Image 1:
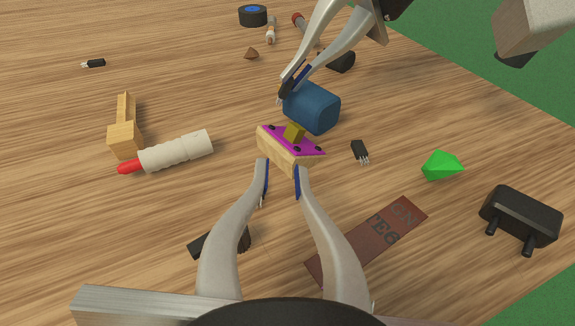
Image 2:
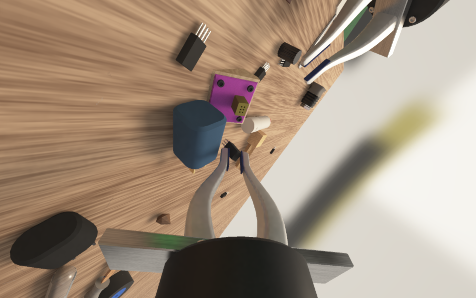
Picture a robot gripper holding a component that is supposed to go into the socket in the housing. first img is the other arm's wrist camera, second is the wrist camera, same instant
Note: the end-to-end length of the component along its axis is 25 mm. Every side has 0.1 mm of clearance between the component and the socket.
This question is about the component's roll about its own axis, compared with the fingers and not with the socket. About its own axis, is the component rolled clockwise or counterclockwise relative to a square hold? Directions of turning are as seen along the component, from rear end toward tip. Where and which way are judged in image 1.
Clockwise
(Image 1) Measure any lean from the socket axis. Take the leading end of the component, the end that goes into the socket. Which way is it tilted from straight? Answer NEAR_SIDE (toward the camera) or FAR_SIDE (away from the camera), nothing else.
FAR_SIDE
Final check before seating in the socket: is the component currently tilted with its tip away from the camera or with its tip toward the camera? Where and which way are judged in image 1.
It is tilted with its tip 13° away from the camera.
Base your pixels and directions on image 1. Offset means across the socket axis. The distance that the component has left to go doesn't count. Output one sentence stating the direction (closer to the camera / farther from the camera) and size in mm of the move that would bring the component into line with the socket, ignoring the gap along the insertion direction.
Move it 27.3 mm closer to the camera.
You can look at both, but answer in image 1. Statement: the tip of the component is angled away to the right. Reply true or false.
false
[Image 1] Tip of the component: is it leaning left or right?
Left.
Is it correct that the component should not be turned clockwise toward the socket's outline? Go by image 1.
Yes
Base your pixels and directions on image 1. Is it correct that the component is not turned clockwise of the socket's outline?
No
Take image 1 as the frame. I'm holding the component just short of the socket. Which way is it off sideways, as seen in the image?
Left.
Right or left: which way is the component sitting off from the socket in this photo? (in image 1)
left
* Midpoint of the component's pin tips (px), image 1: (277, 103)
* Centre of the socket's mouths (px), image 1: (297, 125)
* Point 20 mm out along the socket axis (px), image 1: (309, 101)
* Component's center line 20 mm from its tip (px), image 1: (288, 83)
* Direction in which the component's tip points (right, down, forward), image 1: [-0.44, 0.66, 0.61]
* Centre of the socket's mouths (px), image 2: (241, 109)
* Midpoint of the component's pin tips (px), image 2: (224, 141)
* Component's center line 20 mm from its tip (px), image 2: (234, 153)
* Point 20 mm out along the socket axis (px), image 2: (250, 124)
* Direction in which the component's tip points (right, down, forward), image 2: [-0.46, -0.54, 0.70]
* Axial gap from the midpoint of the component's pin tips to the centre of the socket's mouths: 2.2 mm
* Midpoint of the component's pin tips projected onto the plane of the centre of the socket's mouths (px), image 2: (224, 140)
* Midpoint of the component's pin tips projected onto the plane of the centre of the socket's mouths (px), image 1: (276, 106)
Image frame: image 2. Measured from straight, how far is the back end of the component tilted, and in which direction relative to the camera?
6°, toward the camera
